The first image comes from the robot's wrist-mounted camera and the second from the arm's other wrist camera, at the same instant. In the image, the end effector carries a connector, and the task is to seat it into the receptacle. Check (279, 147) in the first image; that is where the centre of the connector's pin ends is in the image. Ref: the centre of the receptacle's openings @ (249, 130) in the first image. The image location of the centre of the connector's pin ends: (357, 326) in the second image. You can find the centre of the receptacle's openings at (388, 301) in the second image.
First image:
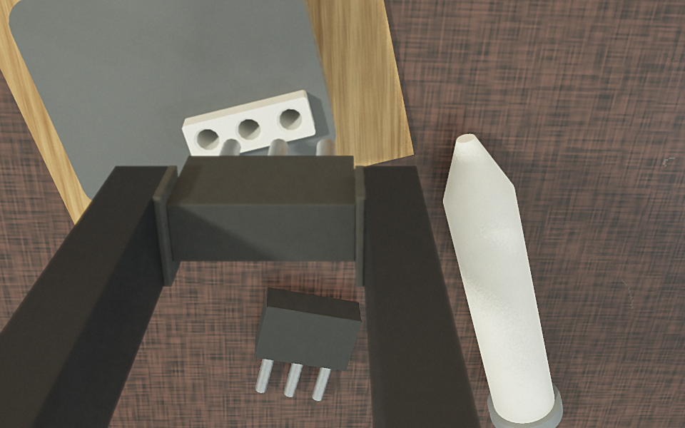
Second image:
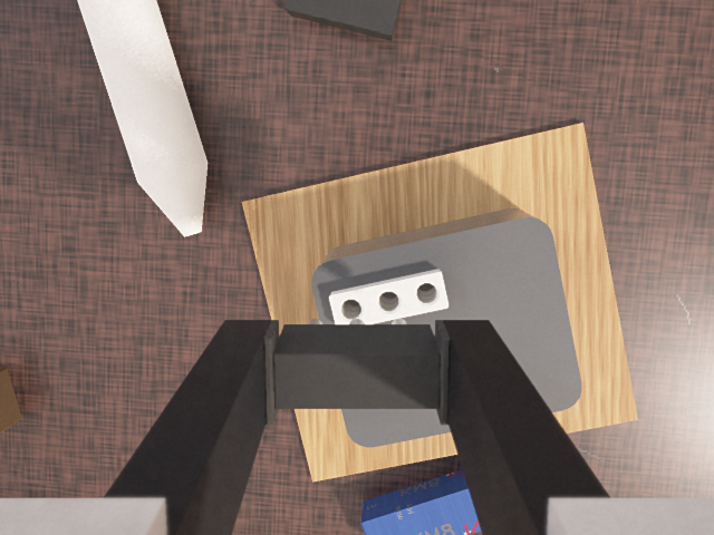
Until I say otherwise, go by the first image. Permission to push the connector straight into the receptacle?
No. Tilt the connector's back end 4° right, pivoting on its tip. Roll it 13° counterclockwise, as seen from its back end. Move the connector 8 mm left and 4 mm farther from the camera. Then push it straight in.
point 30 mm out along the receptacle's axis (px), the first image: (244, 177)
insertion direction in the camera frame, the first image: [-0.06, -0.48, 0.88]
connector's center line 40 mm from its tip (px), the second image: (357, 372)
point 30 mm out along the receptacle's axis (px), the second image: (386, 324)
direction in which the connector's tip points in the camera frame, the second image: [0.00, -0.19, 0.98]
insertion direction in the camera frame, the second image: [0.06, -0.16, 0.99]
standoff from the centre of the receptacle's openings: 19 mm
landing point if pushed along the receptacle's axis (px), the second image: (361, 311)
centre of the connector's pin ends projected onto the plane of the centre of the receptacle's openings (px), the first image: (279, 118)
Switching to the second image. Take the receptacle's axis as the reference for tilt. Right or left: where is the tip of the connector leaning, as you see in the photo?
left
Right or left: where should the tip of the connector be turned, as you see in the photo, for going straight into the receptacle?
right
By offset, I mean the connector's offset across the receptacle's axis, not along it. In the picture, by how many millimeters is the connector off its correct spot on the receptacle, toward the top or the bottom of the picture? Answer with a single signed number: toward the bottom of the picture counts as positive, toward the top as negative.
+3 mm
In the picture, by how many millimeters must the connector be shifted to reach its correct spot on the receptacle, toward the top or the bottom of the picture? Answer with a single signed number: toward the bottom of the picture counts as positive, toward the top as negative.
-3 mm
